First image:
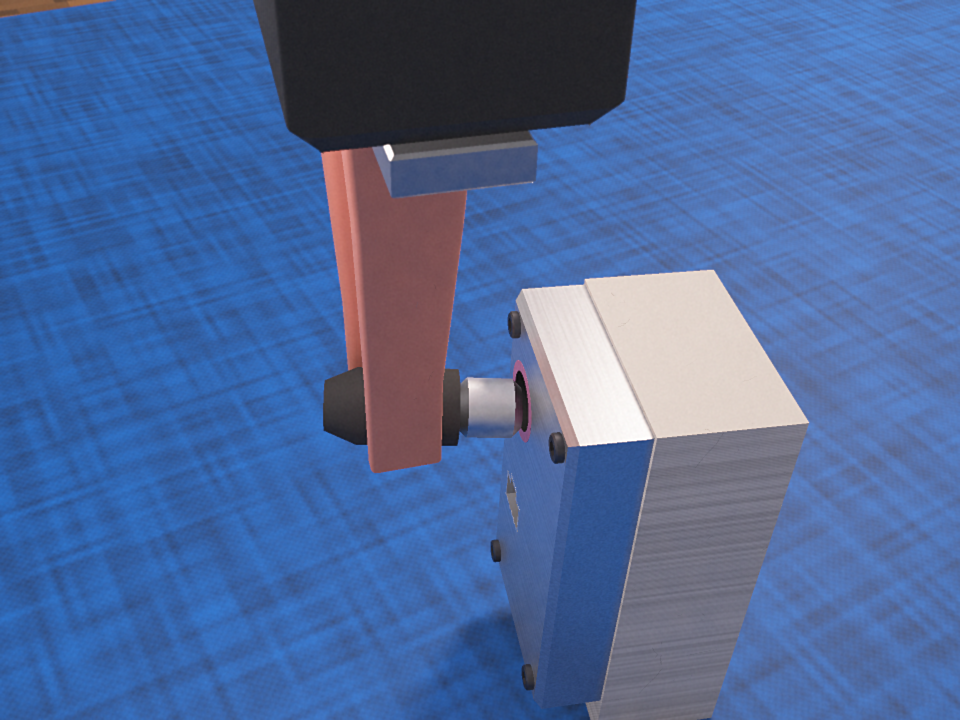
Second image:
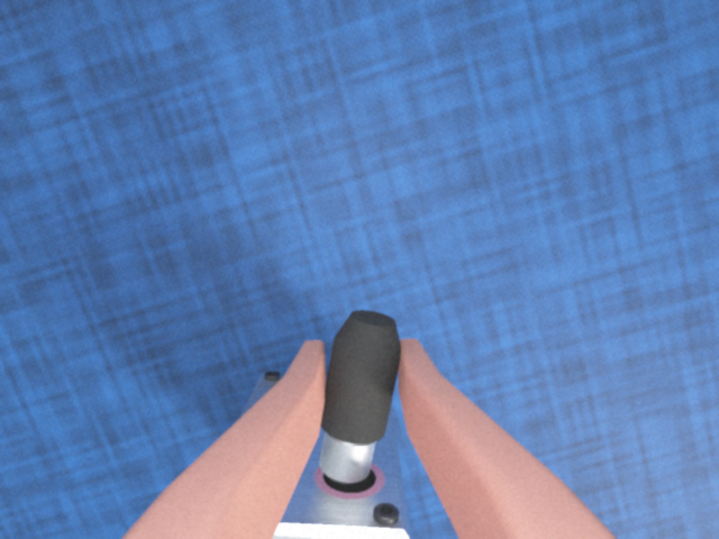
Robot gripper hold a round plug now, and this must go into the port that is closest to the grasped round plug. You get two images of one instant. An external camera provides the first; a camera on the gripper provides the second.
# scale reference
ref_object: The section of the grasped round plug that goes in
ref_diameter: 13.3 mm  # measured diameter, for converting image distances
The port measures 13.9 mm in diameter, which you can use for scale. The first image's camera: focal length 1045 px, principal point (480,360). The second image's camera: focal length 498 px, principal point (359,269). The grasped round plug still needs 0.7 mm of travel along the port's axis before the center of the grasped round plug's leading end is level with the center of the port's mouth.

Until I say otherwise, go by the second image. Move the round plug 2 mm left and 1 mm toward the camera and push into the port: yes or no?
No. That move goes the wrong way. Tilt the round plug's rear end 7° left, pivoting on its tip. Move the round plug 2 mm right and 1 mm toward the camera. Then slide it straight in.
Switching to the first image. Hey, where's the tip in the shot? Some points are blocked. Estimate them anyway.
(520,408)
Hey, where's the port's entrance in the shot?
(521,401)
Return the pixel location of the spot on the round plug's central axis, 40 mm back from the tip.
(338,405)
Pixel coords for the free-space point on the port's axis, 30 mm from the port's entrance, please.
(388,413)
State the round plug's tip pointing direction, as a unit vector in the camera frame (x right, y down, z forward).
[0.99, 0.02, 0.10]
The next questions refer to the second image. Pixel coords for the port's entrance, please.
(349,476)
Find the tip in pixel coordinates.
(343,472)
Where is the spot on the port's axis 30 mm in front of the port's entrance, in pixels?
(356,368)
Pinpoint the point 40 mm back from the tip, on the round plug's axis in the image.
(370,329)
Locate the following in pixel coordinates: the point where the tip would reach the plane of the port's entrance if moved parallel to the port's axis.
(343,475)
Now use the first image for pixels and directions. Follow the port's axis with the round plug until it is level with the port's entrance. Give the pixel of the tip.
(523,408)
